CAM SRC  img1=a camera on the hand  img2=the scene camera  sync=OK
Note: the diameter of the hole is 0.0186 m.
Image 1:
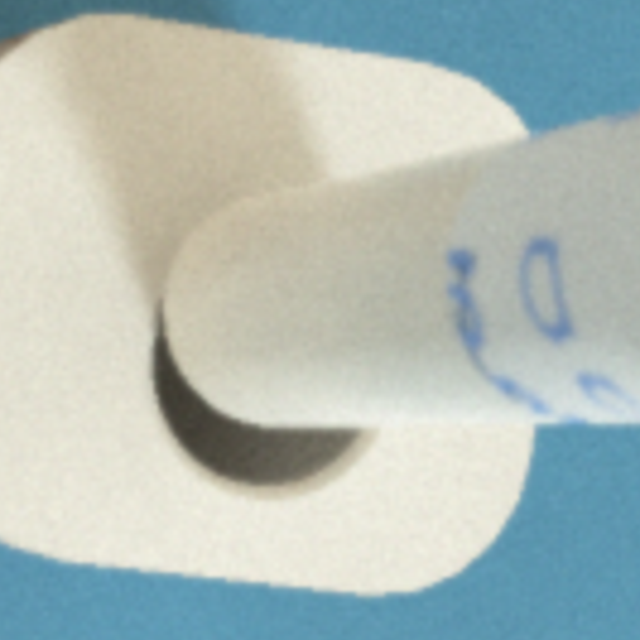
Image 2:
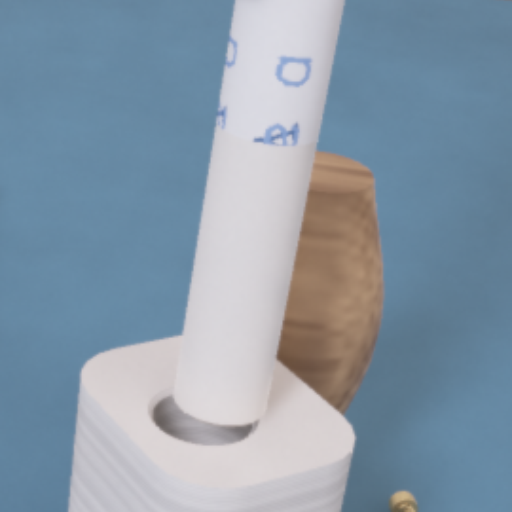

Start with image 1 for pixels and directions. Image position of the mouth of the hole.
(271, 364)
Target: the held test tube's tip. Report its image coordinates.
(268, 310)
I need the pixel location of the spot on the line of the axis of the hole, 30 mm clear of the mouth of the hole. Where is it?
(429, 374)
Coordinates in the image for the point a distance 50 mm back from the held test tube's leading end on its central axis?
(550, 278)
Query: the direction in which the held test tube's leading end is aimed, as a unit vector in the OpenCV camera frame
[-0.28, 0.07, 0.96]
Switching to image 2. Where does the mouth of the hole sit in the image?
(203, 414)
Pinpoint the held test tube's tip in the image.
(218, 405)
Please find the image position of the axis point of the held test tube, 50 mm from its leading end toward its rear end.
(262, 153)
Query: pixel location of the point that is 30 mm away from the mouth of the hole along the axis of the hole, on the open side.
(223, 269)
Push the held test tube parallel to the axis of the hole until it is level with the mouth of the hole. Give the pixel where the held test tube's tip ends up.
(218, 407)
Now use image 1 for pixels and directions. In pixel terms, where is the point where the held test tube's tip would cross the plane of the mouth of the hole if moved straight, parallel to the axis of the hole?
(266, 310)
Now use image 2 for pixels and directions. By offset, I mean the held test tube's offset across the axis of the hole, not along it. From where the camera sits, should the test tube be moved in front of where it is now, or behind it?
in front
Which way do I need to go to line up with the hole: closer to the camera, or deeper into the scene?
Closer to the camera.
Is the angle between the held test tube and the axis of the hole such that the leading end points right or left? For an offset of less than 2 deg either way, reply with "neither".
neither
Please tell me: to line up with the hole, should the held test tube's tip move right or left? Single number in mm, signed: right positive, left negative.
-2.6
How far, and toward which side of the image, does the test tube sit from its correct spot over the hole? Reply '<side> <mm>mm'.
right 2.6mm
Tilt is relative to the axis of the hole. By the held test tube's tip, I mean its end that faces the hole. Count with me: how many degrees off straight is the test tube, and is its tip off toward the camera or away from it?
2 degrees, toward the camera.
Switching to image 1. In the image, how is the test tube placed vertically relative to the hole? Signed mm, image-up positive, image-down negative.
+4.1 mm
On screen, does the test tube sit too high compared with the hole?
Yes
